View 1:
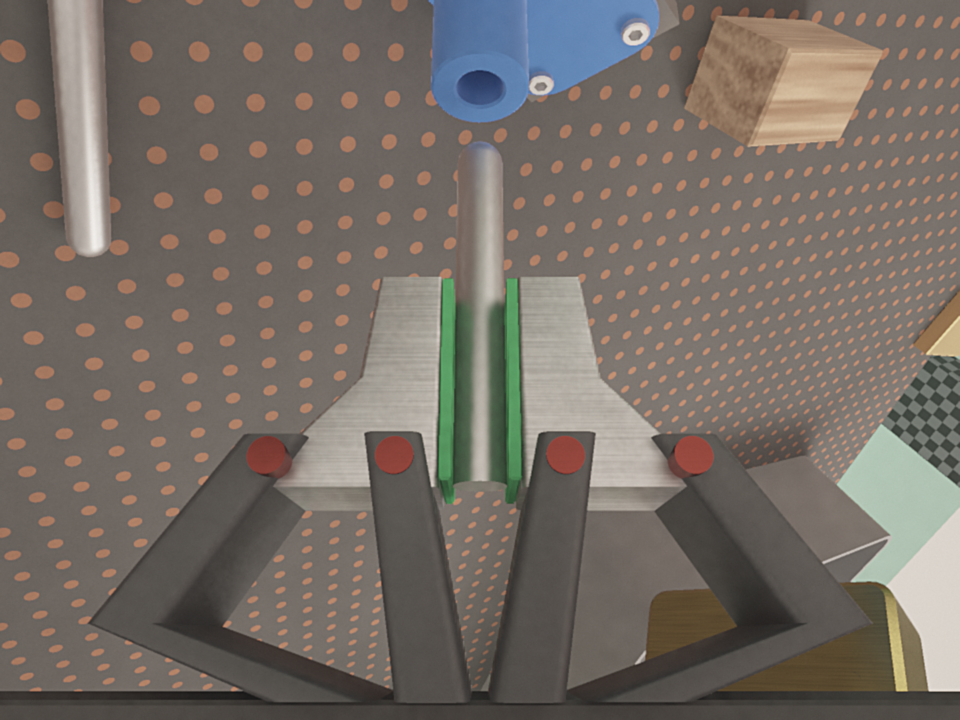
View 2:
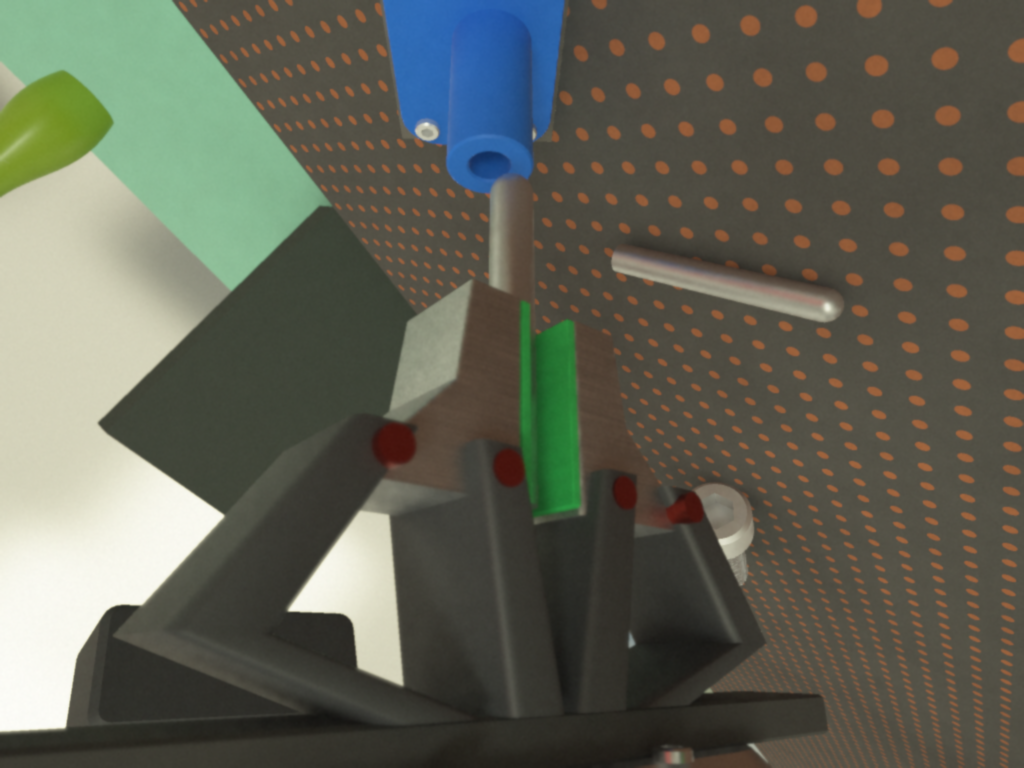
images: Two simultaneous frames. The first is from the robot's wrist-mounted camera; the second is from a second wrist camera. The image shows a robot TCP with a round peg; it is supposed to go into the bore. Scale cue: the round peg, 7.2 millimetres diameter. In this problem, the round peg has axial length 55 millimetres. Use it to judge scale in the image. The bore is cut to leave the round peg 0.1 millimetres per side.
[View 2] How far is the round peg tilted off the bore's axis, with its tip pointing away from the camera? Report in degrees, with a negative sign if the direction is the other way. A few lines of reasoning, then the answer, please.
If it were straight, the round peg would be seen about 51° from end-on
It's seen about 51° from end-on
Its rear end leans 51 - 51 = 0°
Final answer: 0
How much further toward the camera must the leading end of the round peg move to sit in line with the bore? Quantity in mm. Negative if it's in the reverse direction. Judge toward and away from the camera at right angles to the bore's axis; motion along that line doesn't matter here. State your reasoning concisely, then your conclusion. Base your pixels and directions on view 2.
View 2: tip at [511, 178], bore at [489, 167]
View 1: tip at [479, 147], bore at [480, 90]
Let g be the gap along the axis, d the offset away from view 2's camera, and s the offset to the right in view 2
s ≈ 3.8 mm
In view 2 it looks 1.6 mm out along the axis: 0.77 g + 0.64 d - 0.01 s = 1.6
In view 1 it looks 8.6 mm out along the axis: 0.73 g - 0.53 d + 0.43 s = 8.6
Solving: g = 6.1 mm, d = -4.8 mm
Final answer: -4.8
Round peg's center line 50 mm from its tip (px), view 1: [479, 449]
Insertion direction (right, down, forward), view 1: [0.00, -0.93, 0.37]
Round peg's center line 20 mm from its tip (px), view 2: [511, 282]
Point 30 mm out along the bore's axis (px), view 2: [487, 318]
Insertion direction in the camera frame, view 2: [0.00, -0.93, 0.37]
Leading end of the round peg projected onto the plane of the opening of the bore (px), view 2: [511, 149]
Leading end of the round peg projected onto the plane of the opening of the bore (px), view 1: [479, 116]
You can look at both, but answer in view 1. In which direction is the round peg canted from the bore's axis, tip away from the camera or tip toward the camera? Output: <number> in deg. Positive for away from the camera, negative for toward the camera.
0
